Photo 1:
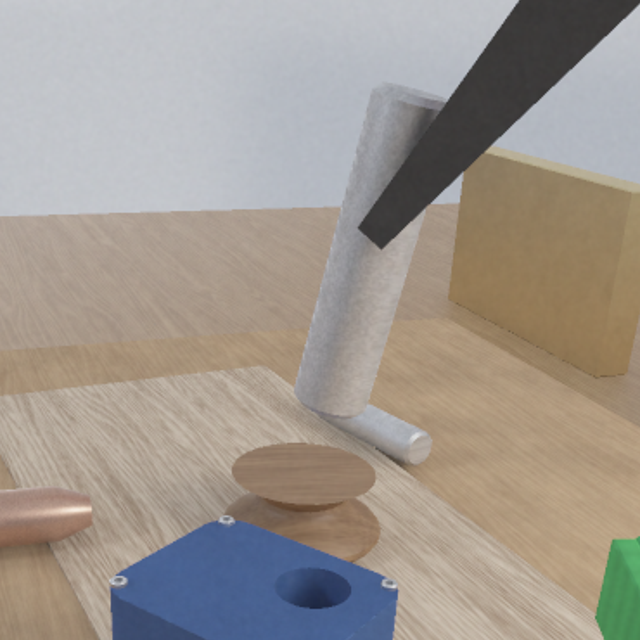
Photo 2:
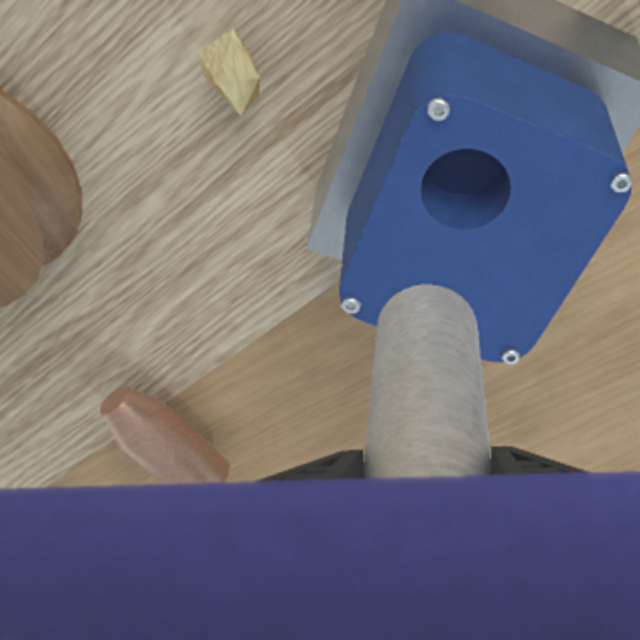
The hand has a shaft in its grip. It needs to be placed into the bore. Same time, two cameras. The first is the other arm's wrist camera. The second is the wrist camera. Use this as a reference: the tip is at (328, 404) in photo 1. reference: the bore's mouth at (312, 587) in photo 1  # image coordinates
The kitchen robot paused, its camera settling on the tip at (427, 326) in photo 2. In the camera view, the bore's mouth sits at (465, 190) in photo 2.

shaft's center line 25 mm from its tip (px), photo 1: (350, 327)
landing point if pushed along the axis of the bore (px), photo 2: (425, 193)
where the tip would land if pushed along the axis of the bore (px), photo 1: (317, 570)

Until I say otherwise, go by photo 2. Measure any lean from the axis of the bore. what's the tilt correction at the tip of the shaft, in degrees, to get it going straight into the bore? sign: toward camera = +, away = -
+11°

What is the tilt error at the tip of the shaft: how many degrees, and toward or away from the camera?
11° away from the camera

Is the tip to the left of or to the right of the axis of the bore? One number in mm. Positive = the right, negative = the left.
-11.2
